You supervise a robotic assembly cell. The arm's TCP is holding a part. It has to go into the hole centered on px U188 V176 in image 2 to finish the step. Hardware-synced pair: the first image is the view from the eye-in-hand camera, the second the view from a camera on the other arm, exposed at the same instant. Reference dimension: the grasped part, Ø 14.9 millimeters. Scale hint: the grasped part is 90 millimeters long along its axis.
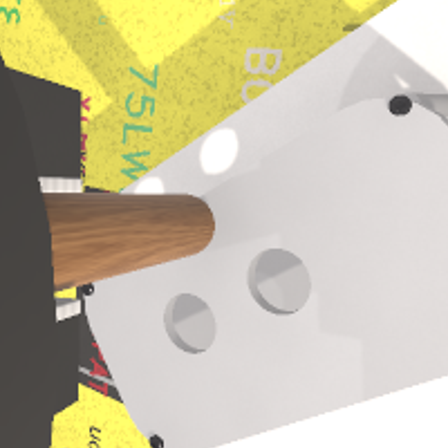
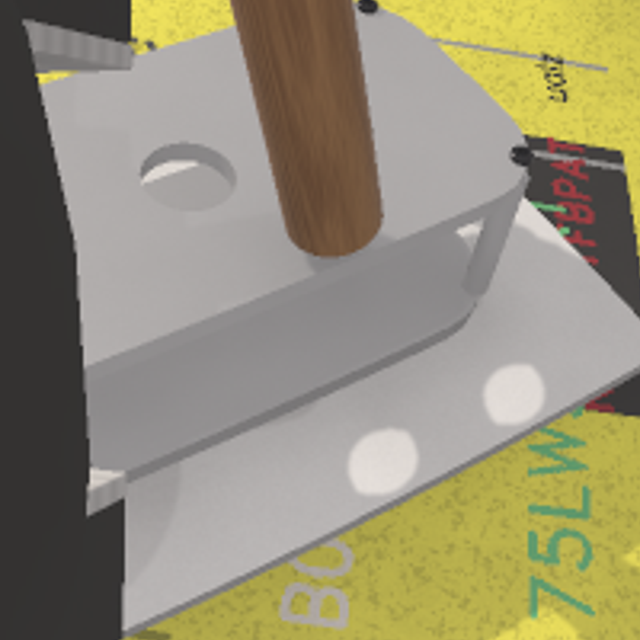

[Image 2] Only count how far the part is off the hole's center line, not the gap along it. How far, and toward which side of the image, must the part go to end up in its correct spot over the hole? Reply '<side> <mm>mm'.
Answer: left 23mm

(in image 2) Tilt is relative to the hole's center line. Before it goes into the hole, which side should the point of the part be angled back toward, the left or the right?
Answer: It should be angled back toward the left.

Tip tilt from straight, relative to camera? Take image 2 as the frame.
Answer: 9° away from the camera.

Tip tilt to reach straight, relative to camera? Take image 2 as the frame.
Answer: 9° toward the camera.

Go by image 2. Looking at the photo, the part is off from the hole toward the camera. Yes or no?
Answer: Yes

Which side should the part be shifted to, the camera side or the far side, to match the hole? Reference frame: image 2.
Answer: The far side, 9 mm.
